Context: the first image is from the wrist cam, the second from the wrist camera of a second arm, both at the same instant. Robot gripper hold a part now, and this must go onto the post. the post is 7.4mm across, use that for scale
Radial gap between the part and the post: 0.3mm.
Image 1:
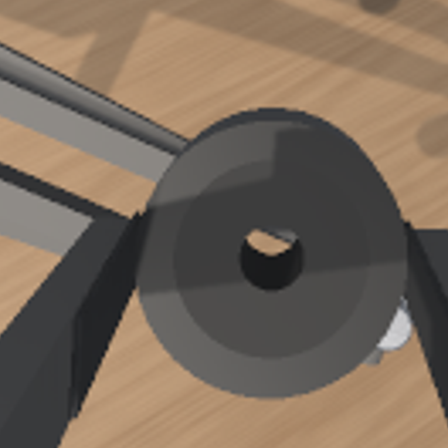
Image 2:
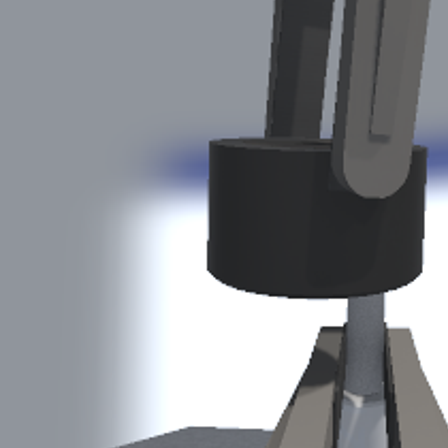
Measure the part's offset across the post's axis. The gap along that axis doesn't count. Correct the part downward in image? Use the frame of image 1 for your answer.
Yes
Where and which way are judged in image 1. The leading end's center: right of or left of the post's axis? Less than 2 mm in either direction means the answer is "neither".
left
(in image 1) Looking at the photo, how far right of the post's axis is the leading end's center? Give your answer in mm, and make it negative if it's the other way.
-17.5
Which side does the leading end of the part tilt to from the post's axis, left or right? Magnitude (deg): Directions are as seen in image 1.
left, 0.6°
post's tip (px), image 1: x=389, y=327
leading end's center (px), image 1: x=271, y=225
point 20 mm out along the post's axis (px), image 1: x=405, y=371
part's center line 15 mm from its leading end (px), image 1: x=271, y=249
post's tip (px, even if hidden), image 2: x=366, y=280
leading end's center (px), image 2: x=316, y=268
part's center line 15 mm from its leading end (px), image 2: x=319, y=174
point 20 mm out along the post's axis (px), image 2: x=369, y=179
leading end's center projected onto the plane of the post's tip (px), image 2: x=315, y=320
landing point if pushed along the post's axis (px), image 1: x=272, y=215
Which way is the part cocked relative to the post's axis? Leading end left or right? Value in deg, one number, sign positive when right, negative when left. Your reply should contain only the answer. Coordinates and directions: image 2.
-0.6
